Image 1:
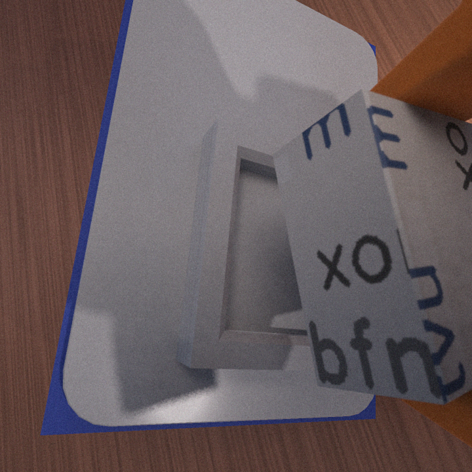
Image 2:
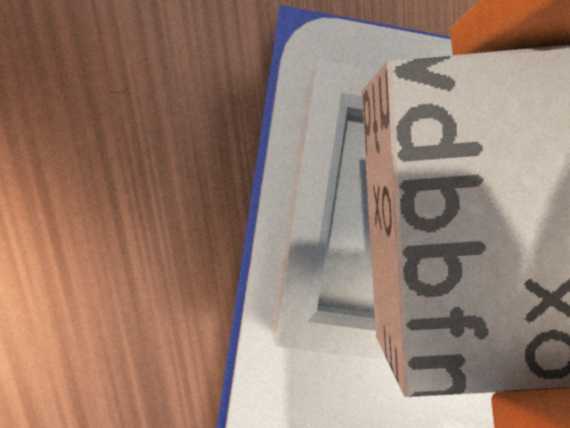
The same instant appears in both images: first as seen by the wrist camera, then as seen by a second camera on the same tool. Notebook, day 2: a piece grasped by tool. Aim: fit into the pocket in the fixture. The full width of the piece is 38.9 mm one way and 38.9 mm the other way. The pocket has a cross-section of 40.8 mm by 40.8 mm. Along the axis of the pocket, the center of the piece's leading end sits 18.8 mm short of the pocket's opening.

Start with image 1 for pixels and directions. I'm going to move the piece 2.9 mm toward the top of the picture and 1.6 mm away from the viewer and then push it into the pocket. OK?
No. Tilt the piece's back end 4.5 degrees toward the bottom of the picture and 7.5 degrees toward the viewer, pivoting on its leading end. Turn it 13.2 degrees clockwise, as seen from its back end. Then make that move, and guide it straight in.
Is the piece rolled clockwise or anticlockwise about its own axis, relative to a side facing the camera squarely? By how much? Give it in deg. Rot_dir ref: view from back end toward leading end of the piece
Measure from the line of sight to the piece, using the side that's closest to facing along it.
Clockwise, 5.4 degrees
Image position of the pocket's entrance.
(310, 252)
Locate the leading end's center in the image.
(365, 256)
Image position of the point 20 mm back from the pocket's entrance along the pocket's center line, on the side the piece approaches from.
(373, 239)
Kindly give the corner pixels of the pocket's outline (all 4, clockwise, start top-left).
(244, 155), (372, 192), (371, 341), (228, 331)
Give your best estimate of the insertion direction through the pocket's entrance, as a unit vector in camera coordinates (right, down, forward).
[-0.42, 0.16, 0.89]
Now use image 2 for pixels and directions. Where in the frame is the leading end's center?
(493, 207)
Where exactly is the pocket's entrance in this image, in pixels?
(435, 224)
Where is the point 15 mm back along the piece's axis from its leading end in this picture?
(546, 218)
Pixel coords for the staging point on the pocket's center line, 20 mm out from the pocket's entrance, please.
(490, 228)
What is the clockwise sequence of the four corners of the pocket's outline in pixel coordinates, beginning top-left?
(349, 104), (547, 138), (517, 339), (318, 312)
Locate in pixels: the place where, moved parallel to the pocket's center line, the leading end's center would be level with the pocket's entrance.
(441, 208)
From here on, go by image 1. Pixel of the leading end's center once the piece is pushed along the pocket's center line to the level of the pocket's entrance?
(307, 264)
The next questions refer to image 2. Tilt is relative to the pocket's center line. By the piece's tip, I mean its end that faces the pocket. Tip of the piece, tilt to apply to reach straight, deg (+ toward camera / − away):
6.6°
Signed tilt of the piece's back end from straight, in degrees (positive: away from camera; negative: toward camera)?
-6.6°
